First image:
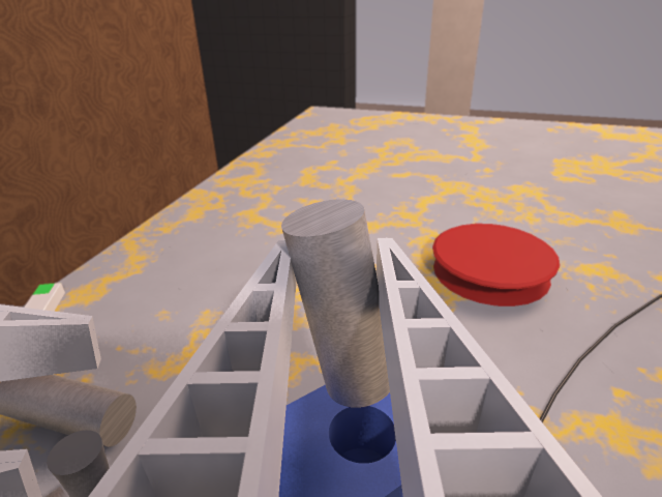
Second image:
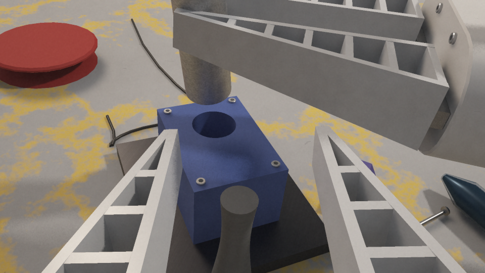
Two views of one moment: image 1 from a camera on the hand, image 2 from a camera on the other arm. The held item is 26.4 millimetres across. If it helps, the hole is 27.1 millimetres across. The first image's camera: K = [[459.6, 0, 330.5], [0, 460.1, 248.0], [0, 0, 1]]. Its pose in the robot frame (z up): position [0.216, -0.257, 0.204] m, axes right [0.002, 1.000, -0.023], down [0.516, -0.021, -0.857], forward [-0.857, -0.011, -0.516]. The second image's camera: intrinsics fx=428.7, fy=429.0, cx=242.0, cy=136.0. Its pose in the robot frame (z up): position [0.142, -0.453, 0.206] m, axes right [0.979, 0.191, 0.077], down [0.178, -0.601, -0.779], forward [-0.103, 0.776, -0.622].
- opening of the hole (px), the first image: [362, 432]
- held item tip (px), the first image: [360, 380]
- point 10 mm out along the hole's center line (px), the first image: [362, 415]
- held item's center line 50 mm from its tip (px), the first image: [334, 267]
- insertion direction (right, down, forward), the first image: [0.02, 0.86, 0.52]
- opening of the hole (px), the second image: [214, 124]
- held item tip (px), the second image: [208, 89]
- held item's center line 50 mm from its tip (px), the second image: [200, 12]
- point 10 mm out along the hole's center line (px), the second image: [214, 110]
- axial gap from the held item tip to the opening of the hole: 25 mm
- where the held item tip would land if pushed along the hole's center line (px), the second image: [207, 123]
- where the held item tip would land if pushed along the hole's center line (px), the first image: [359, 423]
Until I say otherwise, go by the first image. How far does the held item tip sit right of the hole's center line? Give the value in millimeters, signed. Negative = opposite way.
-1
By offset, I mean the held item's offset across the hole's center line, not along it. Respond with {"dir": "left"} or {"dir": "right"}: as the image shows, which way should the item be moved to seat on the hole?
{"dir": "right"}
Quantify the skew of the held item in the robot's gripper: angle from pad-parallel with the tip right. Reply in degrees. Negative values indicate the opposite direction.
10.2
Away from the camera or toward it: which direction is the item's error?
Away from the camera.
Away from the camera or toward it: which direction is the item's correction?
Toward the camera.
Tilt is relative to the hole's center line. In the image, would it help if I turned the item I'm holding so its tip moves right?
No
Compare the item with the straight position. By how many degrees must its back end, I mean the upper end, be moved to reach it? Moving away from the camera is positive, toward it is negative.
-3.0°
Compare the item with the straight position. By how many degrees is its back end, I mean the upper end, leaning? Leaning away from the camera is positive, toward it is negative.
+3.0°
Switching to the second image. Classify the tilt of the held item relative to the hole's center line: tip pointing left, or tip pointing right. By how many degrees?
right, 5.9 degrees
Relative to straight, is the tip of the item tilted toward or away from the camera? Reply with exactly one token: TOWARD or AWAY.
AWAY
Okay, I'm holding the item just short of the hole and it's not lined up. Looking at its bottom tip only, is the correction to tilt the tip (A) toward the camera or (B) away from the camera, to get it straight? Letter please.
A
